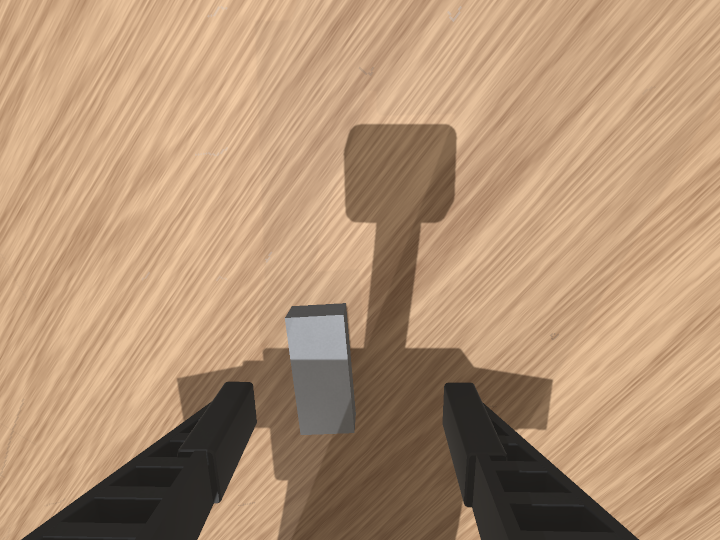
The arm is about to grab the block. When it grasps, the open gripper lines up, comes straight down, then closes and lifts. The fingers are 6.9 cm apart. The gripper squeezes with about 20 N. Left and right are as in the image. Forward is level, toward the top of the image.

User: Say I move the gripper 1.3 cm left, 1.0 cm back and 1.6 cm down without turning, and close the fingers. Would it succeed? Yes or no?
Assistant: Yes

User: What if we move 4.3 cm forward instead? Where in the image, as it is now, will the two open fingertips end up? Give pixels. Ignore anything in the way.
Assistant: (246, 293) and (450, 292)

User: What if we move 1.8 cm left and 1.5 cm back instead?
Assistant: (212, 435) and (392, 437)

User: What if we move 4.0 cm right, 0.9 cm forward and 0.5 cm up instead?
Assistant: (361, 391) and (564, 392)

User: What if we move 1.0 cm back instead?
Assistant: (257, 426) and (441, 427)
